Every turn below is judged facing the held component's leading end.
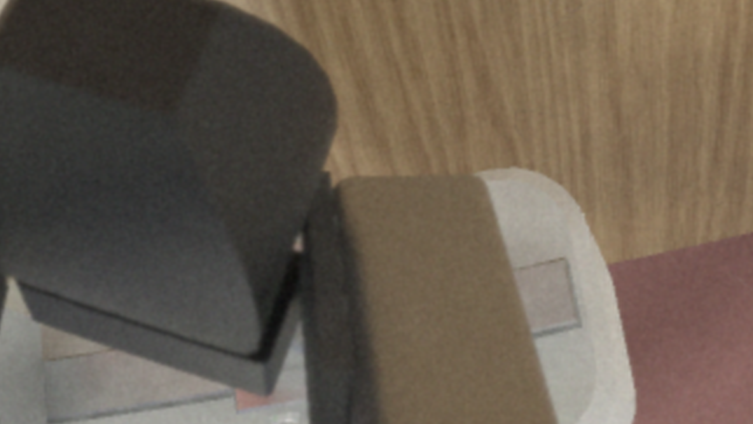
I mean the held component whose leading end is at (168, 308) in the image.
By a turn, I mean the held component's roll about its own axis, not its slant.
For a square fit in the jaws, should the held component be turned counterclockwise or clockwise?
Clockwise
